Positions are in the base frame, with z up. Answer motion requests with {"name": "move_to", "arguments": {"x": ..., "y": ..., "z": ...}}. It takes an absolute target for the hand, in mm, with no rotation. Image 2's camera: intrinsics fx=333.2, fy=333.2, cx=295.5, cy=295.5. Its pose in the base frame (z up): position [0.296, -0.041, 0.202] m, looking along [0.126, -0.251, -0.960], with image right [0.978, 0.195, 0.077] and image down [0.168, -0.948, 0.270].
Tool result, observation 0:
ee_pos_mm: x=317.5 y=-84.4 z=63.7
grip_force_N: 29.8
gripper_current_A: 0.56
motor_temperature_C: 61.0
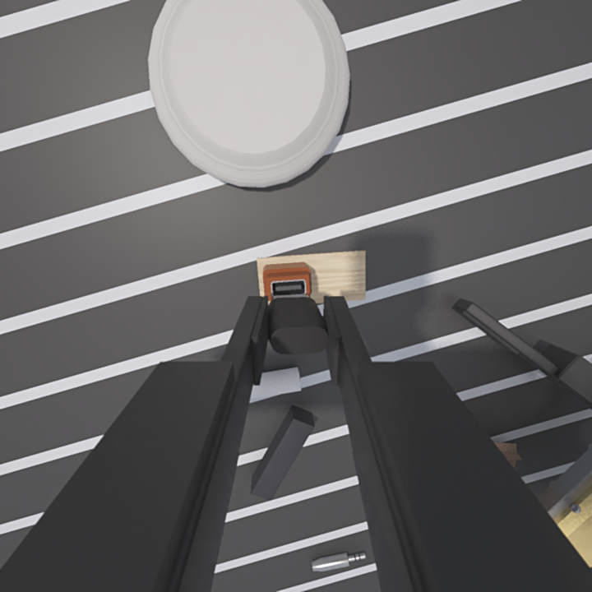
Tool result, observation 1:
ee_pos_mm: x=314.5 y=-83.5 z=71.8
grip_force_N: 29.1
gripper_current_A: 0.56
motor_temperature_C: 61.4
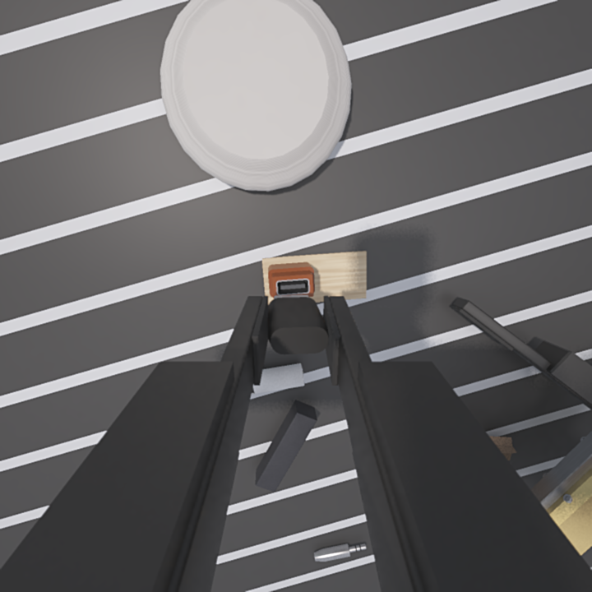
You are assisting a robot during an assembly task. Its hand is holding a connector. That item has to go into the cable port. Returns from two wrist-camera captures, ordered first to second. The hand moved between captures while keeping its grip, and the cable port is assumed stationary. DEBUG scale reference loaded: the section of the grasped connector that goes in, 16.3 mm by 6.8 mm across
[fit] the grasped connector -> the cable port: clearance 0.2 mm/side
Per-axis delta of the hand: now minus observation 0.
x=-3.0 y=0.9 z=8.1
